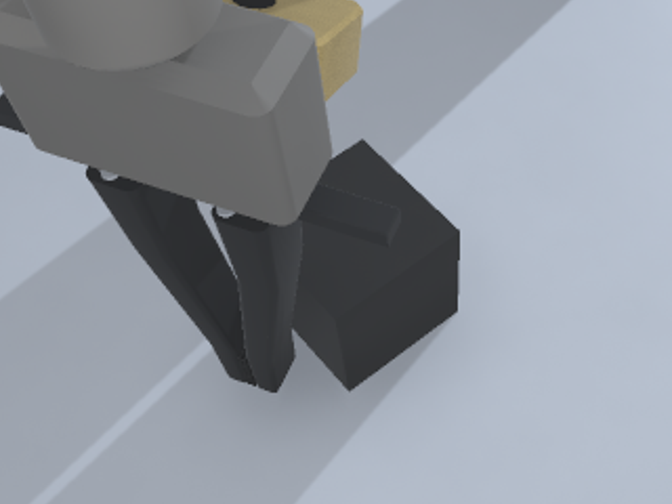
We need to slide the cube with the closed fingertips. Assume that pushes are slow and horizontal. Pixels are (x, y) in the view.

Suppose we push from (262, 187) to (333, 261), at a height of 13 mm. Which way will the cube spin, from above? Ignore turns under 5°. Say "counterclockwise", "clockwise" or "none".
none
